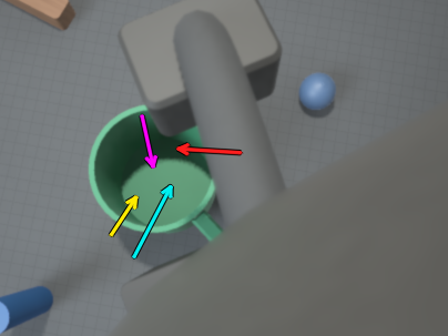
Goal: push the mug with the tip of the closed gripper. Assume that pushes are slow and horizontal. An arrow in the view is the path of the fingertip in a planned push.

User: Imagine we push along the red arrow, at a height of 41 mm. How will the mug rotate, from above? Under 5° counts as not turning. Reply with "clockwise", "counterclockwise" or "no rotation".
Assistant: counterclockwise
